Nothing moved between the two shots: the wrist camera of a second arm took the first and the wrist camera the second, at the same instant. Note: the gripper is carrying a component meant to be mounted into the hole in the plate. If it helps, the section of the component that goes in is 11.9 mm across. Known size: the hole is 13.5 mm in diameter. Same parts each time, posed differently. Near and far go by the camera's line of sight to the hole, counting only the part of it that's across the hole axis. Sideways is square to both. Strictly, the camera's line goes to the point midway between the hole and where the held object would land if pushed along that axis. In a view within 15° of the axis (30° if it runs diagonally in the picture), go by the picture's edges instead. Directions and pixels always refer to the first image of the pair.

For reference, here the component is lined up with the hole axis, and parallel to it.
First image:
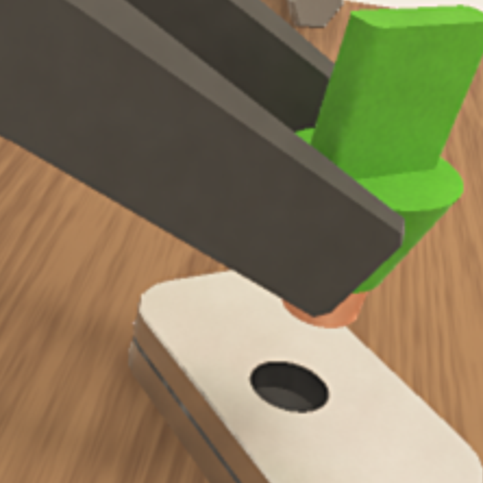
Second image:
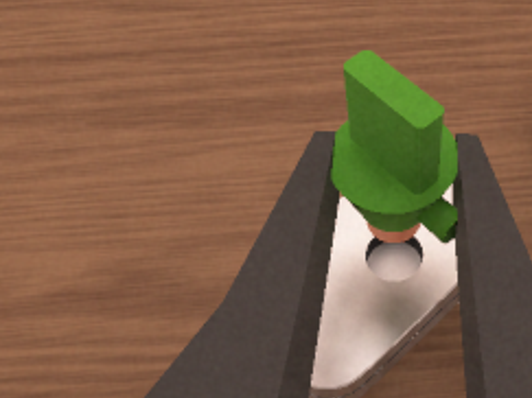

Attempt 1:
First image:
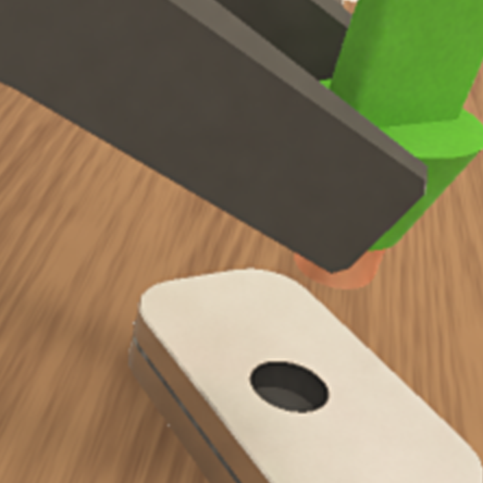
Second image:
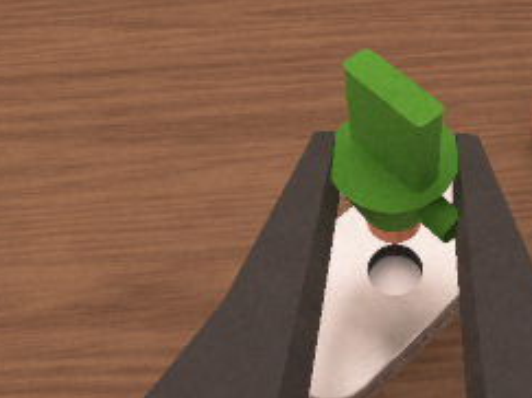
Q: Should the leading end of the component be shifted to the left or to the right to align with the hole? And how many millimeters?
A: 0 mm
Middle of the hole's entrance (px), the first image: (289, 385)
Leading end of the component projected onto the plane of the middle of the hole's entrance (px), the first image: (289, 385)
